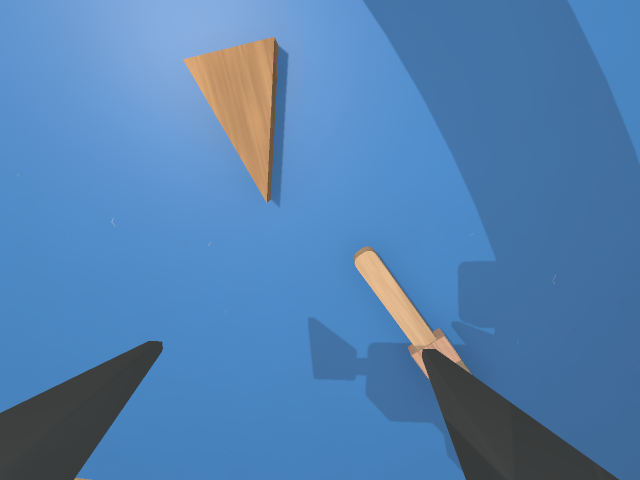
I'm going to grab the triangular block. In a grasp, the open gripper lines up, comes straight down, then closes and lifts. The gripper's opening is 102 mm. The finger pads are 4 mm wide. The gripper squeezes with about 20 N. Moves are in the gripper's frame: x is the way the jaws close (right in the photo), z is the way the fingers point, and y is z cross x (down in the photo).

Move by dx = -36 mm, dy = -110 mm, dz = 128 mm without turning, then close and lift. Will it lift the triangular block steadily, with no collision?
Yes.
